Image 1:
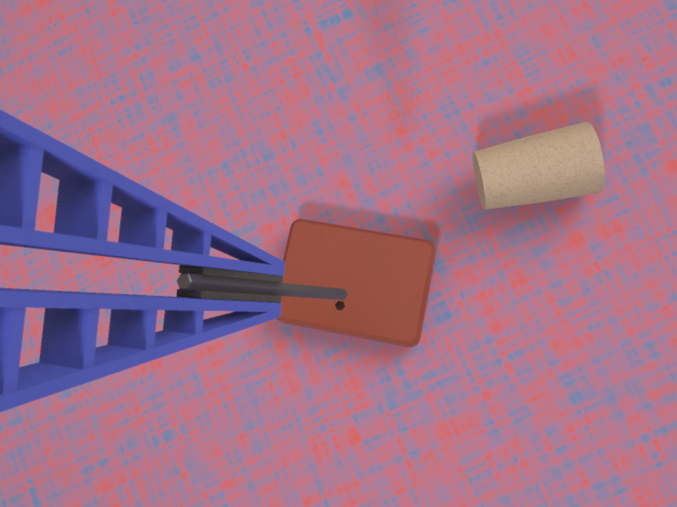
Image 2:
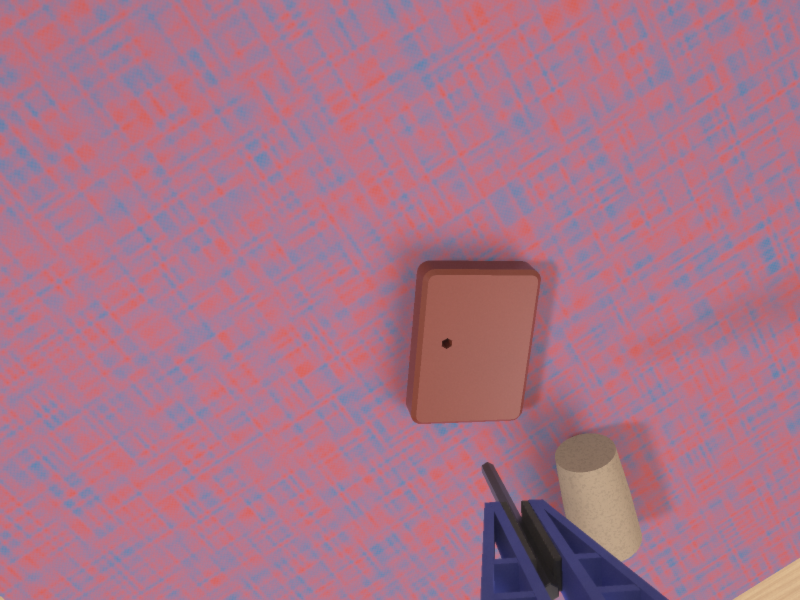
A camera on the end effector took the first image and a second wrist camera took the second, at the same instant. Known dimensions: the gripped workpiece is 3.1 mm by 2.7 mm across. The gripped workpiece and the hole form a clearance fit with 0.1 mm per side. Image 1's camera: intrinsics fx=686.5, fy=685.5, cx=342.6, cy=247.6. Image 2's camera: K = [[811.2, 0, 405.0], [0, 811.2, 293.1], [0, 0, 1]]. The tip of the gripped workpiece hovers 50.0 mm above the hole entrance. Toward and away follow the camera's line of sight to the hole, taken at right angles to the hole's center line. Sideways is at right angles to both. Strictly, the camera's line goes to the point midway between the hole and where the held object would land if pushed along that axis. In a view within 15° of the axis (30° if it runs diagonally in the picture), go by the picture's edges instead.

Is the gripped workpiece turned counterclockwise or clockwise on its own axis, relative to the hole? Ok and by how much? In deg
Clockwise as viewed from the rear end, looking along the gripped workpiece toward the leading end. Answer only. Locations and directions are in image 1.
5° counterclockwise
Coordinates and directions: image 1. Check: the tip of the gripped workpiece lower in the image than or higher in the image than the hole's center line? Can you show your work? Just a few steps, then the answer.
Leading end at [342, 294], hole at [339, 305]
Gap along the axis ≈ 50.0 mm
Pushed straight in, it lands at [364, 318]
Its miss has a component of 13.1 px toward the bottom of the picture
Scale that way ≈ 3.17 px/mm
Offset = 13.1 / 3.17 = 4.1 mm
=> lower
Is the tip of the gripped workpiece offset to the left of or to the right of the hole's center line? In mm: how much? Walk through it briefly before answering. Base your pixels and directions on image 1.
Leading end at [342, 294], hole at [339, 305]
Gap along the axis ≈ 50.0 mm
Pushed straight in, it lands at [364, 318]
Its miss has a component of 24.6 px right
Scale that way ≈ 3.16 px/mm
Offset = 24.6 / 3.16 = 7.8 mm
=> 7.8 mm right
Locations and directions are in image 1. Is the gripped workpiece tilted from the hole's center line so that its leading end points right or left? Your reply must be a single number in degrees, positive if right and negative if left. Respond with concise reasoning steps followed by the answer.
Leading end at [342, 294]
50 mm back along its center line: [224, 284]
If it were straight, that would be at [301, 251]
The difference has a component of 80.4 px left
At about 5.61 px/mm, that's 80.4 / 5.61 = 14.3 mm
Its rear end leans asin(14.3 / 50) = 17° that way, so its leading end points right
=> 17
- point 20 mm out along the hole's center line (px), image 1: [330, 296]
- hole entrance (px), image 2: [446, 343]
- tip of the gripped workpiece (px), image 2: [487, 468]
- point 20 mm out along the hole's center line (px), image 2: [466, 375]
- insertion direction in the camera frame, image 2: [-0.20, -0.36, 0.91]
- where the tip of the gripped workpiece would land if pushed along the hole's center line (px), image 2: [435, 370]
